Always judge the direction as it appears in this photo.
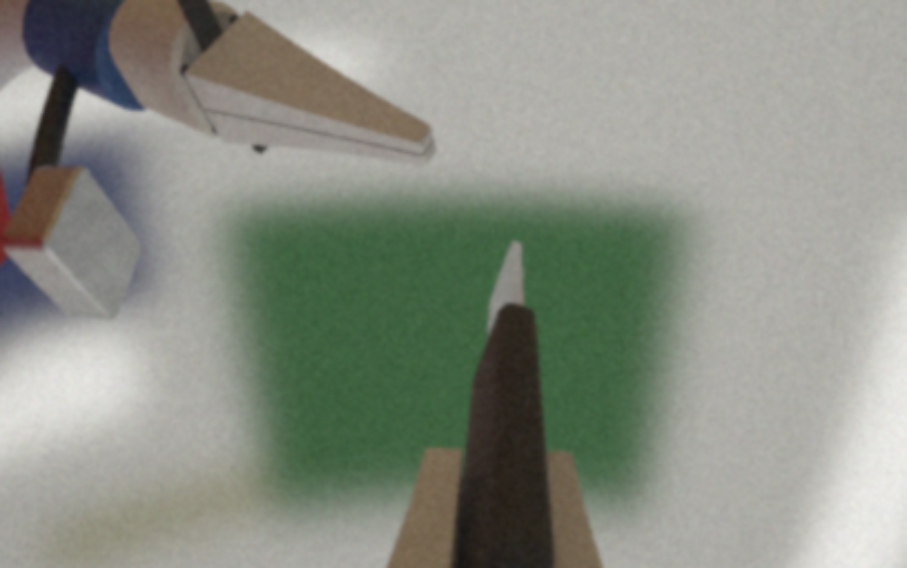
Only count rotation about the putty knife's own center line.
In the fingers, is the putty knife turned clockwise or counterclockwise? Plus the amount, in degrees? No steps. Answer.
Clockwise, 17.5°
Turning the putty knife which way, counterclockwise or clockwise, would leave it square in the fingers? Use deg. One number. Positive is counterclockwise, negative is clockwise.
+17.5
